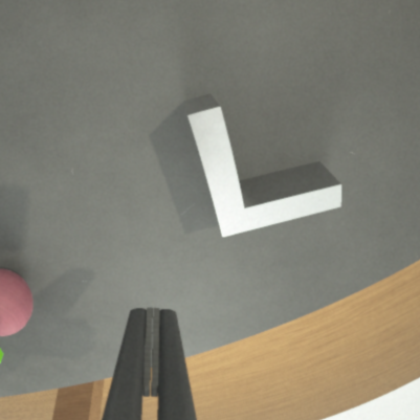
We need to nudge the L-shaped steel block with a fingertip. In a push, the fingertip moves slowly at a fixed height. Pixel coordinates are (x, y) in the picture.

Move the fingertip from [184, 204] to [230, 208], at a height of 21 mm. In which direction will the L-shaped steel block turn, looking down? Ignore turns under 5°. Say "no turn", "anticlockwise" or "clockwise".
anticlockwise

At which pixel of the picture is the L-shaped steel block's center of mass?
[250, 178]

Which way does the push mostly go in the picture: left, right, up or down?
right
